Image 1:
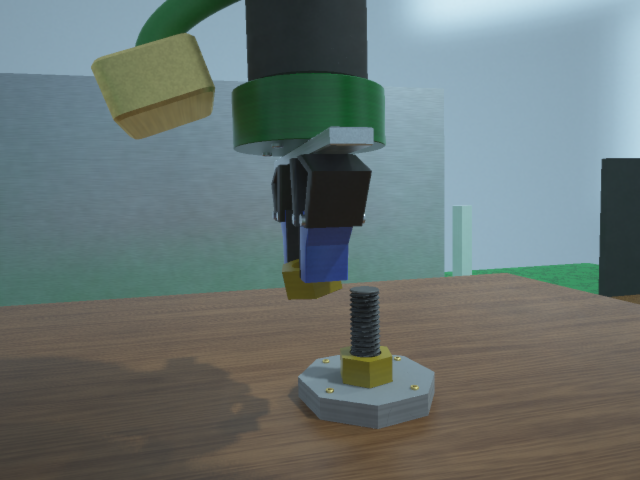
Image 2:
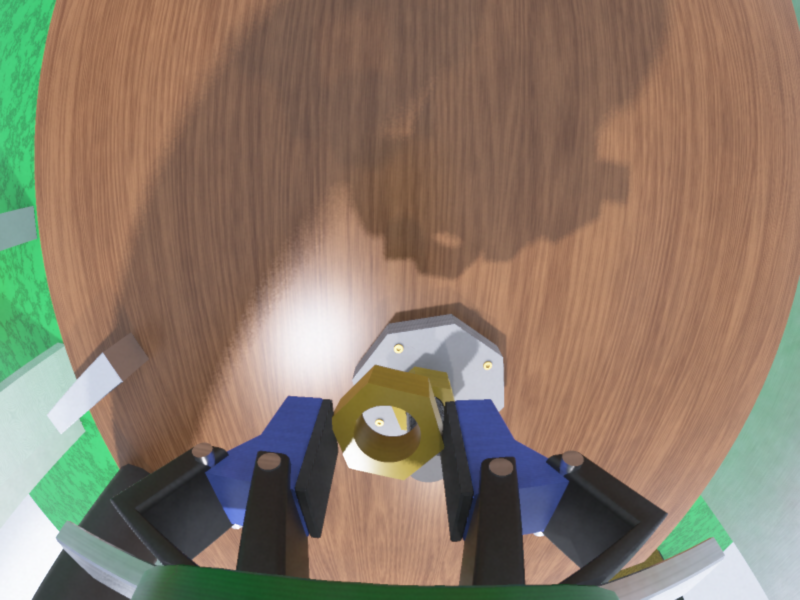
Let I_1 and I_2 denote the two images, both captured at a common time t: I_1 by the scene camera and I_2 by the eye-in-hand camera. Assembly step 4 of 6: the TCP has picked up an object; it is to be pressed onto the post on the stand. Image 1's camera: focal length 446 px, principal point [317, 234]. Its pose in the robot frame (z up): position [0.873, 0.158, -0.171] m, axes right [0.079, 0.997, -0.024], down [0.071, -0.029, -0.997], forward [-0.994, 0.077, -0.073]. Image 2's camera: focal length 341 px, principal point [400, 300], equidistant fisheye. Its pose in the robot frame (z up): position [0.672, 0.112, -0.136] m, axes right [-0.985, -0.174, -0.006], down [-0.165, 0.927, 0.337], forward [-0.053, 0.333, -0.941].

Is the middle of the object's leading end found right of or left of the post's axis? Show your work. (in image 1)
Leading end at [314, 289], post at [364, 288]
Gap along the axis ≈ 4.1 mm
Pushed straight on, it lands at [315, 298]
Its miss has a component of 49.5 px left
Scale that way ≈ 2.01 px/mm
Offset = 49.5 / 2.01 = 24.6 mm
Final answer: Left
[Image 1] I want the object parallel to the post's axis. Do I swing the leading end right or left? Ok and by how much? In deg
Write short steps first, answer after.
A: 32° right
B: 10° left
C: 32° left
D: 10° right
Leading end at [314, 289]
10 mm back along its center line: [310, 269]
If it were straight, that would be at [314, 268]
The difference has a component of 3.6 px left
At about 2.11 px/mm, that's 3.6 / 2.11 = 1.7 mm
Its rear end leans asin(1.7 / 10) = 10° that way, so its leading end points right
Final answer: B
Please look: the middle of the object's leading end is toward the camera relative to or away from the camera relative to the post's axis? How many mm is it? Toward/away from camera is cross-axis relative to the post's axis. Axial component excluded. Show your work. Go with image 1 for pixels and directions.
Image 1: leading end at [314, 289], post at [364, 288]
Image 2: leading end at [391, 411], post at [430, 469]
Let g be the gap along the axis, d the offset away from image 1's camera, and s the offset to the right in image 1
s ≈ -24.6 mm
In image 1 it looks -0.3 mm out along the axis: 0.98 g + 0.2 d + 0.01 s = -0.3
In image 2 it looks -9.4 mm across the axis (right is positive): 0.92 d - 0.4 s = -9.4
Solving: g = 4.2 mm, d = -20.9 mm
Final answer: 20.9 mm toward
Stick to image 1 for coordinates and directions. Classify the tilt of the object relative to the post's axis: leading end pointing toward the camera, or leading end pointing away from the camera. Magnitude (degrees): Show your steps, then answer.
If it were straight, the object would be seen about 79° from end-on
It's seen about 73° from end-on
Its rear end leans 79 - 73 = 6° toward the camera, so its leading end points away from the camera
Final answer: 6° away
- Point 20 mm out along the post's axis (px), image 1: [363, 250]
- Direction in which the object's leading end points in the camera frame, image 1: [0.20, 0.96, 0.17]
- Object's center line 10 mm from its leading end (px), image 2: [388, 428]
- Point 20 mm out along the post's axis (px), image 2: [434, 516]
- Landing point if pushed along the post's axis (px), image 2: [391, 402]
